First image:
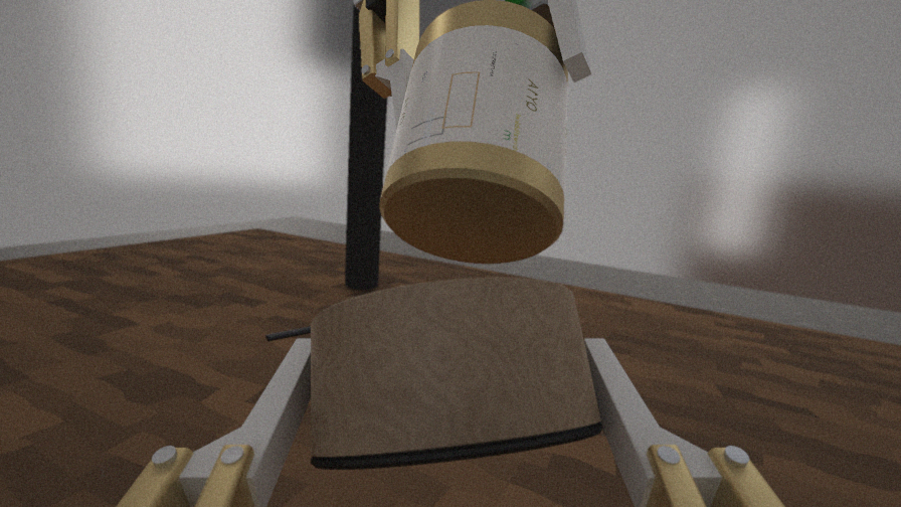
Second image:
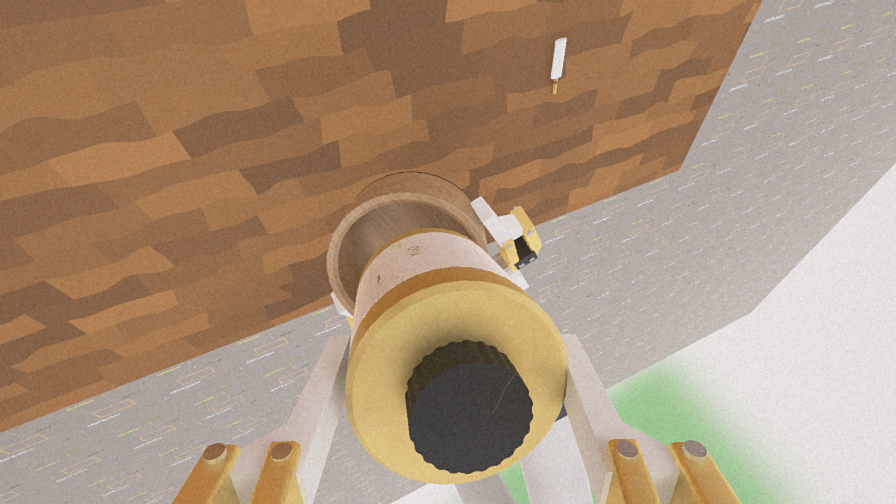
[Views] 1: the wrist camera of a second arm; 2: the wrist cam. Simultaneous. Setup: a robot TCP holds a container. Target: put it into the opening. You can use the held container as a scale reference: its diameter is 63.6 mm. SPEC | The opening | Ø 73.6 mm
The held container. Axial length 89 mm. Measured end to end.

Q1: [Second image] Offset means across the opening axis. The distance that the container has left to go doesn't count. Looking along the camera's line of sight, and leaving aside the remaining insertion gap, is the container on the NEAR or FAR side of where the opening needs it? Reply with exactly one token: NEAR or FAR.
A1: NEAR

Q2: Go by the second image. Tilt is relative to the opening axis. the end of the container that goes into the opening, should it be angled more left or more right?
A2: right

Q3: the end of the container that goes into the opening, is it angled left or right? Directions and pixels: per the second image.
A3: left

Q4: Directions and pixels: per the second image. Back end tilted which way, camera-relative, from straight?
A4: Toward the camera.

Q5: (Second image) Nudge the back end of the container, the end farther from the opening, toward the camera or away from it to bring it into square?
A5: Away from it

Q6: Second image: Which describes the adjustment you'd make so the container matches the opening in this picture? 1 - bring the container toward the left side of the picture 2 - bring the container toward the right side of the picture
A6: 1

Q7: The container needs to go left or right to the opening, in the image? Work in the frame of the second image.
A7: Left
